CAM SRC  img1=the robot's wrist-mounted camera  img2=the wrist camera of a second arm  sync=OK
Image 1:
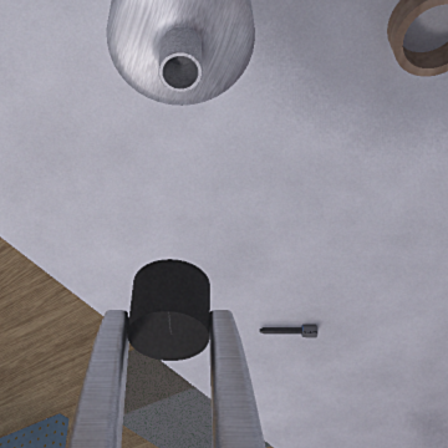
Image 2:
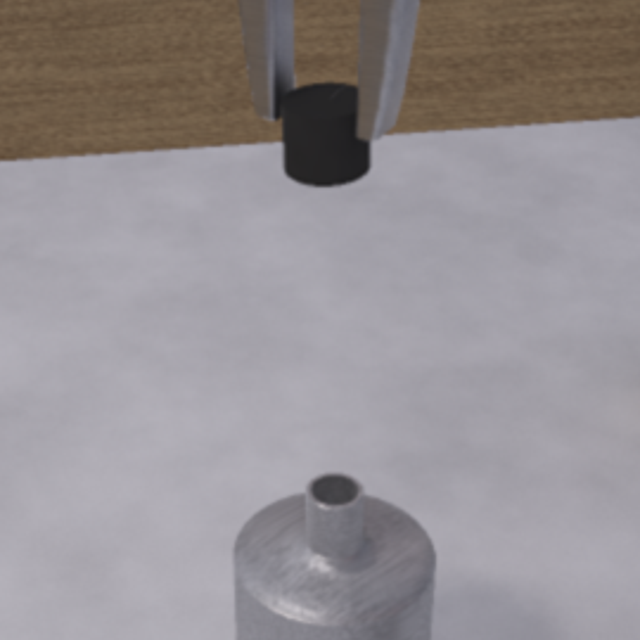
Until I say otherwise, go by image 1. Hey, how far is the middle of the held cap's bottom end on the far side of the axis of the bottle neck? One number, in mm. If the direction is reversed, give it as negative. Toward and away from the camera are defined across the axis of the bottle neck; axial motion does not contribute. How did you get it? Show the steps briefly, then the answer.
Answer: Image 1: leading end at (171, 284), bottle neck at (180, 72)
Image 2: leading end at (327, 168), bottle neck at (334, 489)
Let g be the gap along the axis, d the offset away from image 1's camera, and s the offset to the right in image 1
s ≈ -1.3 mm
In image 1 it looks 44.8 mm out along the axis: 0.5 g + 0.87 d + 0.01 s = 44.8
In image 2 it looks 63.9 mm out along the axis: 0.77 g - 0.56 d - 0.3 s = 63.9
Solving: g = 84.6 mm, d = 2.9 mm
Answer: 2.9
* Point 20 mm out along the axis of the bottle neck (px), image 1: (180, 109)
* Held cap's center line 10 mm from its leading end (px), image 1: (169, 319)
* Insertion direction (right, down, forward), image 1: [0.00, -0.76, 0.65]
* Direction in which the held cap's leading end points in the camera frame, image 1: [0.04, -0.76, 0.65]
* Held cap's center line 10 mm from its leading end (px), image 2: (325, 122)
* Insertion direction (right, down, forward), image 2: [0.05, 0.83, 0.55]
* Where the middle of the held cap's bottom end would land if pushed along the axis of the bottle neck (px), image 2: (323, 495)
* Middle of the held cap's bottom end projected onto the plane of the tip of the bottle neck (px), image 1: (175, 81)
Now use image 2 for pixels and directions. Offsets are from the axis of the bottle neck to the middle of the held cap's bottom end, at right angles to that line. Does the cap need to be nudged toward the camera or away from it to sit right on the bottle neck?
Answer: Away from it
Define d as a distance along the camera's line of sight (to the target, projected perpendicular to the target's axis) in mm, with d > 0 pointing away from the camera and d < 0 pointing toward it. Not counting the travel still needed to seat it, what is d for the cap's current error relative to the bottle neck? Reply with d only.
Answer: -2.0
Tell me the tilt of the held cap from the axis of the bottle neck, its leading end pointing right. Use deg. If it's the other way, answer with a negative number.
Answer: 2
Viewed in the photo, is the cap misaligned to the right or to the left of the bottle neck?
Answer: Left
